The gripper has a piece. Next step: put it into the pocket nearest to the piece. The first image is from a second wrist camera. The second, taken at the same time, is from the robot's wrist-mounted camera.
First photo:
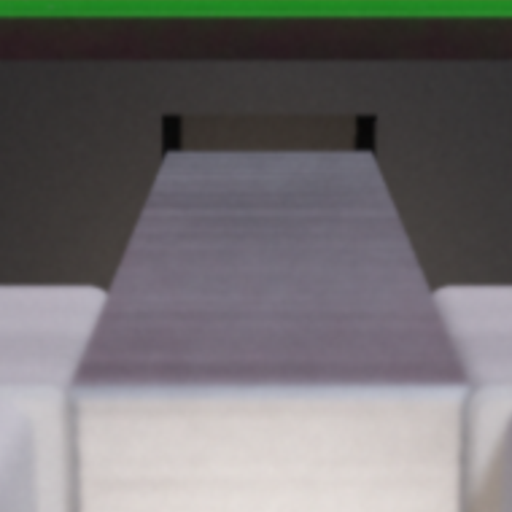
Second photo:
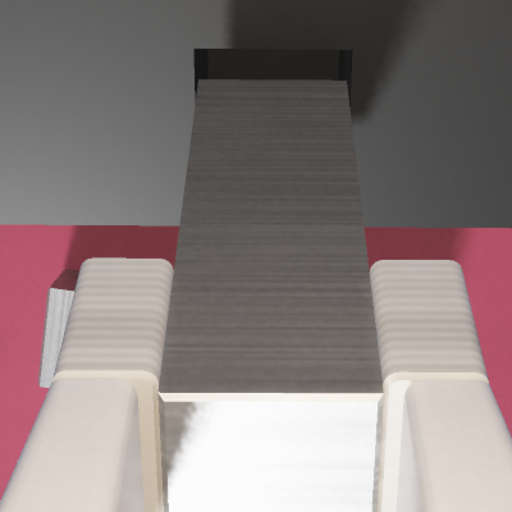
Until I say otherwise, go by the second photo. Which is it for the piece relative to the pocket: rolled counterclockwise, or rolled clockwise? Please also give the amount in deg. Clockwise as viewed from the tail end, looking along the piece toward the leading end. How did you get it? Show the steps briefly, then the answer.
Across its leading end, its midline runs from (204, 146) to (340, 147)
Matched to the pocket, that would run from (204, 146) to (340, 147)
So it's rolled about 0°
Answer: 0 degrees
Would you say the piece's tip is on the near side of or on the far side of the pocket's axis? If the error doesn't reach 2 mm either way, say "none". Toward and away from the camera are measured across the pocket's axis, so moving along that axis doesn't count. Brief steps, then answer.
Leading end at (272, 146), pocket at (272, 123)
Gap along the axis ≈ 10.0 mm
Pushed straight in, it lands at (272, 116)
Its miss has a component of 6.1 px to the near side
Scale that way ≈ 6.67 px/mm
Offset = 6.1 / 6.67 = 0.9 mm
Answer: none
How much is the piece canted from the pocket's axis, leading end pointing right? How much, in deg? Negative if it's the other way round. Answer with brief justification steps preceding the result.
Leading end at (272, 146)
50 mm back along its center line: (271, 348)
If it were straight, that would be at (270, 349)
The difference has a component of 0.8 px right
At about 9.77 px/mm, that's 0.8 / 9.77 = 0.1 mm
Its tail end leans asin(0.1 / 50) = 0° that way
Answer: 0
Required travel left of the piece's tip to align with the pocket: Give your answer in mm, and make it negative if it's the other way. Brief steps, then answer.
Leading end at (272, 146), pocket at (272, 123)
Gap along the axis ≈ 10.0 mm
Pushed straight in, it lands at (272, 116)
Its miss has a component of 0.2 px left
Scale that way ≈ 7.15 px/mm
Offset = 0.2 / 7.15 = 0.0 mm
Answer: 0.0
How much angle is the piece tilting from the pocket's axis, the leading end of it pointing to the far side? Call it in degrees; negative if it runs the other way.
0
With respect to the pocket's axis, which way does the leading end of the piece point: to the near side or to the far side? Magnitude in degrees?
0 degrees
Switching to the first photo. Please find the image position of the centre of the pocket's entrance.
(269, 220)
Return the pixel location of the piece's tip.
(269, 250)
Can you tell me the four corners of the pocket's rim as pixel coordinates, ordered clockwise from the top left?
(161, 115), (376, 115), (373, 322), (164, 322)
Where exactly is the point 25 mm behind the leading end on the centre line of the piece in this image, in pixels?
(269, 320)
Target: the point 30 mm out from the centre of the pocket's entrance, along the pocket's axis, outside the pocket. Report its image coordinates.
(269, 293)
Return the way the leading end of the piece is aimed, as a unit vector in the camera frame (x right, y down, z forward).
[0.00, -0.23, 0.97]
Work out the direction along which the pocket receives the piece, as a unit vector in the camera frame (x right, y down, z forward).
[0.00, -0.23, 0.97]
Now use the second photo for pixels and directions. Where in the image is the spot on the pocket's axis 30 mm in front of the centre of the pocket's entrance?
(271, 221)
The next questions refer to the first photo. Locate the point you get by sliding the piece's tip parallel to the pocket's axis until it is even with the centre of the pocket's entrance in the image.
(269, 229)
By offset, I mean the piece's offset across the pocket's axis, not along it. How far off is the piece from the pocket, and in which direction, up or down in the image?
0.9 mm down
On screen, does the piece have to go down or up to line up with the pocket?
Up
